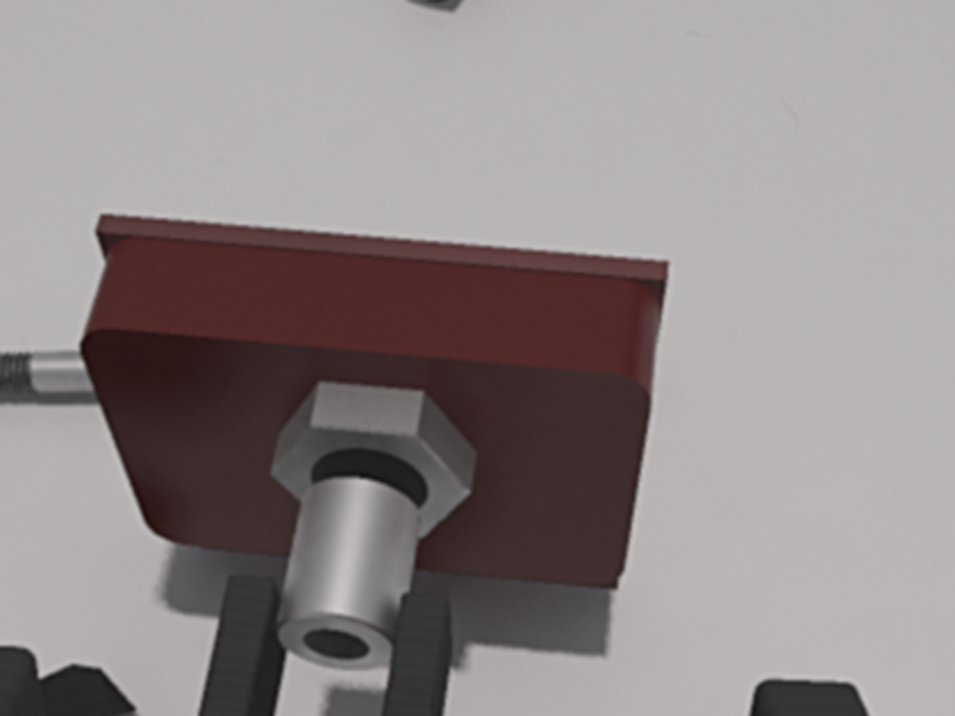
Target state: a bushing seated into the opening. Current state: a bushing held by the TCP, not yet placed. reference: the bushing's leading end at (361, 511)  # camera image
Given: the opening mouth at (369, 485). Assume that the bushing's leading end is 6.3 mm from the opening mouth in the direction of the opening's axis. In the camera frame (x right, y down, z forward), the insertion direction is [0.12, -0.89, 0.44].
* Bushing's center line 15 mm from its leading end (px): (347, 588)
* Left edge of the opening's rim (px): (310, 473)
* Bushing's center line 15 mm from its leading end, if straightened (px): (347, 586)
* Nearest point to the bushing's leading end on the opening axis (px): (364, 515)
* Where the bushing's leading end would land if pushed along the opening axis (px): (367, 481)
